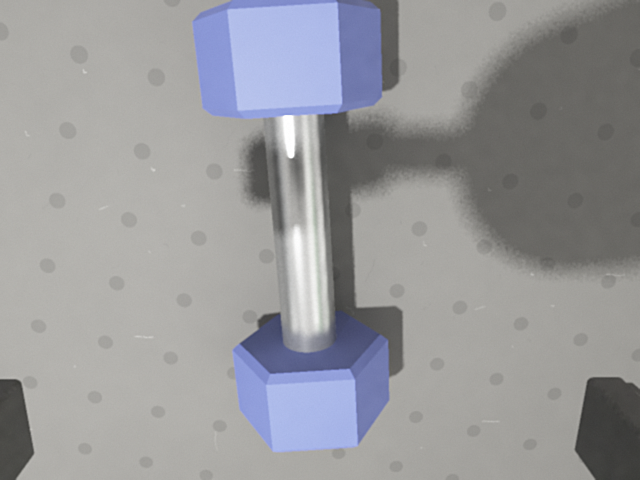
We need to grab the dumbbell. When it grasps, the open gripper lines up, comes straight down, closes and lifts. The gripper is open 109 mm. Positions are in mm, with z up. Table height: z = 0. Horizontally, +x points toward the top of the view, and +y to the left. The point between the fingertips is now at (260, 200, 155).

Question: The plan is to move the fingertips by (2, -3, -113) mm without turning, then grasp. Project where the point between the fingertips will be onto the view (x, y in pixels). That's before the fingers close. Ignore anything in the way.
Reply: (314, 236)

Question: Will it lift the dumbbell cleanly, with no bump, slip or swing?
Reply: No.
